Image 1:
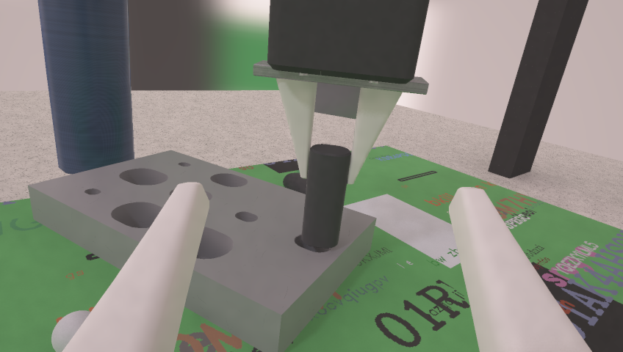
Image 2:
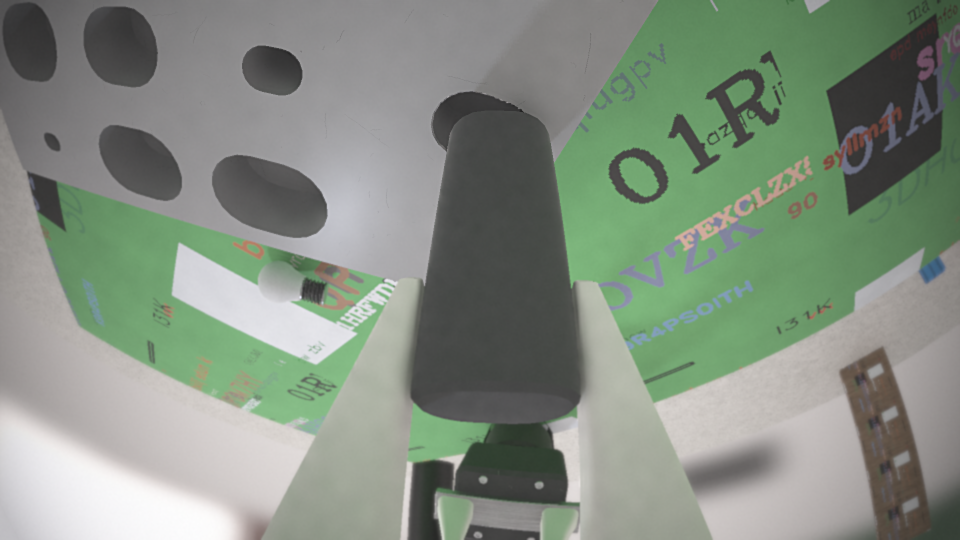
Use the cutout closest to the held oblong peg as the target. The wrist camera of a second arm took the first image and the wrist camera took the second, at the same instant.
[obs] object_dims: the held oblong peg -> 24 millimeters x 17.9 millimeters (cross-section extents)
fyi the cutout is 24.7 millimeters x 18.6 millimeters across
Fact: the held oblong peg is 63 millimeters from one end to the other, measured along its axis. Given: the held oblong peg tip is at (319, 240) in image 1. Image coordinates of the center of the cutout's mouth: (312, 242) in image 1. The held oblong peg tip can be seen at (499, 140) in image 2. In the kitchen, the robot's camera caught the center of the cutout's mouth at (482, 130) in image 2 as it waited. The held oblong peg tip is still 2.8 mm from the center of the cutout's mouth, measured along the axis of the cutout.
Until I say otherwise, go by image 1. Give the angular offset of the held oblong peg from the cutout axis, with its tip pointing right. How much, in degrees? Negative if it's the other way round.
1

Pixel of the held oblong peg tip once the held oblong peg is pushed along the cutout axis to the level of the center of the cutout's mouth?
(319, 244)

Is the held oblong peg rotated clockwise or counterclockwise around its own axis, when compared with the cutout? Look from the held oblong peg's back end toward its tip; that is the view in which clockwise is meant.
Counterclockwise

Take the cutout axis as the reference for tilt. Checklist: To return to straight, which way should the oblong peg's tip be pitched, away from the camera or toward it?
The tip should be pitched 3° toward the camera.

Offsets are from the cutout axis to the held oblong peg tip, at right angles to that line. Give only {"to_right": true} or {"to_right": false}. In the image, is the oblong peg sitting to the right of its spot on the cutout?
{"to_right": true}

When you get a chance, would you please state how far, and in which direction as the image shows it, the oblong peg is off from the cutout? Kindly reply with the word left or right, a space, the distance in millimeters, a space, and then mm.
right 4.2 mm

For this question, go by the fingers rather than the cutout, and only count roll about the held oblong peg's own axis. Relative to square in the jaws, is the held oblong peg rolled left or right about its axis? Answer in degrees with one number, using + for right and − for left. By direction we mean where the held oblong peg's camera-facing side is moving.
0

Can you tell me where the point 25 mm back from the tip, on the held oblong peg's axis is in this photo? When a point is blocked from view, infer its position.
(323, 206)

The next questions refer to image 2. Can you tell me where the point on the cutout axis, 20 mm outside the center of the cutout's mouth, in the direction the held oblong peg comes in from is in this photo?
(479, 179)

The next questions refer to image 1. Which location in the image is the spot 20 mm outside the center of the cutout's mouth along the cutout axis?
(316, 215)

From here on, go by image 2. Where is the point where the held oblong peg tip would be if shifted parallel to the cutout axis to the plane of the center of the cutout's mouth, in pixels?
(499, 134)

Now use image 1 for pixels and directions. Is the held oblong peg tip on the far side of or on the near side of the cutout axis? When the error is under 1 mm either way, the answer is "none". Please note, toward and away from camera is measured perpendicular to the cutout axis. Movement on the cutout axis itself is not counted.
Near side

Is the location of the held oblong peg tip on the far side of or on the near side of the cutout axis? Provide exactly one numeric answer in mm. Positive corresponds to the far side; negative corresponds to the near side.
-1.3
